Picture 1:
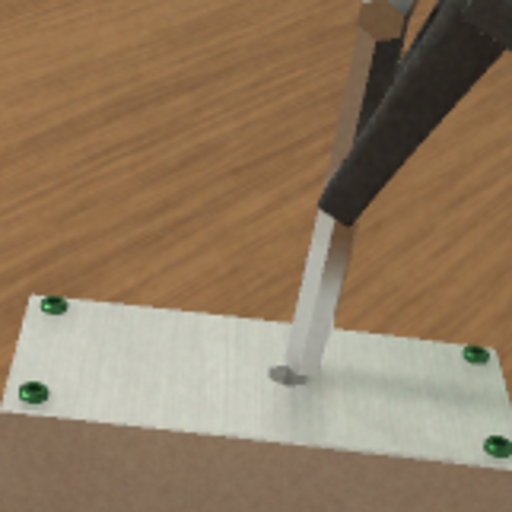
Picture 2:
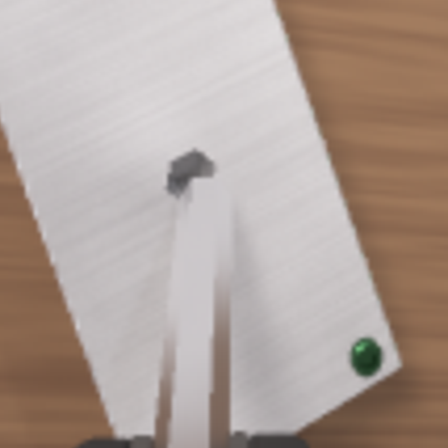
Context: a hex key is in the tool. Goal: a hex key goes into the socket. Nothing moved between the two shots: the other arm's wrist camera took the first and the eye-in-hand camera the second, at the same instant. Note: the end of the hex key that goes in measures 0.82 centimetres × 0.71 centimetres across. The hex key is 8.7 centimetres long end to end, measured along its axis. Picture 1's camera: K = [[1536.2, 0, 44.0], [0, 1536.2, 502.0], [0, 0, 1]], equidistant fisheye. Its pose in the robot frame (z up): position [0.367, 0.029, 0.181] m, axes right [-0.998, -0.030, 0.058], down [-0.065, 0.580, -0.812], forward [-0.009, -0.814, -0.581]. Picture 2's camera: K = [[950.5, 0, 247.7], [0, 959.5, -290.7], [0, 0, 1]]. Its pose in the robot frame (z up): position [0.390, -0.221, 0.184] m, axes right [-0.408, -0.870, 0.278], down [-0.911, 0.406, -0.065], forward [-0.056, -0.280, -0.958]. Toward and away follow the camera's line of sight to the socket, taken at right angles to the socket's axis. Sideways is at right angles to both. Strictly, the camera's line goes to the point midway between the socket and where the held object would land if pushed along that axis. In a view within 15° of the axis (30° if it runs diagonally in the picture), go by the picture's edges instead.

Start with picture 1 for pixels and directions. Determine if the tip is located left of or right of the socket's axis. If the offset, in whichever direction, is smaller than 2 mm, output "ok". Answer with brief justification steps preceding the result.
Tip at (303, 363), socket at (287, 375)
Gap along the axis ≈ 2.6 mm
Pushed straight in, it lands at (301, 375)
Its miss has a component of 13.7 px right
Scale that way ≈ 5.15 px/mm
Offset = 13.7 / 5.15 = 2.7 mm
Answer: right
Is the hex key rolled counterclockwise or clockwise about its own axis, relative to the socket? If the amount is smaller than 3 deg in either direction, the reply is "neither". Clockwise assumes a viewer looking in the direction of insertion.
clockwise
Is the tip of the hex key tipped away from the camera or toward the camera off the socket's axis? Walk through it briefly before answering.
If it were straight, the hex key would be seen about 61° from end-on
It's seen about 44° from end-on
Its rear end leans 61 - 44 = 17° toward the camera, so its tip points away from the camera
Answer: away
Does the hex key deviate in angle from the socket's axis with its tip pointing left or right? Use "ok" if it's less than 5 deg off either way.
ok
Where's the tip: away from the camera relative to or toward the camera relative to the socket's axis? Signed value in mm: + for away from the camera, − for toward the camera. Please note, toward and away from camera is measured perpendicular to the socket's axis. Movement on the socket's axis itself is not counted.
1.1
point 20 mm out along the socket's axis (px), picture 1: (302, 284)
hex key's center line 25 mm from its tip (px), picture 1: (326, 270)
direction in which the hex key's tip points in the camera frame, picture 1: [-0.04, 0.61, 0.79]
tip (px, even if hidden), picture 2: (205, 197)
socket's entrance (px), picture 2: (191, 176)
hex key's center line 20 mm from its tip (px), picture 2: (200, 281)
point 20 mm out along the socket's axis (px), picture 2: (223, 235)
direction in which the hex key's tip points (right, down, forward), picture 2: [-0.01, -0.05, 1.00]
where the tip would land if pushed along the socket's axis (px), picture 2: (201, 190)
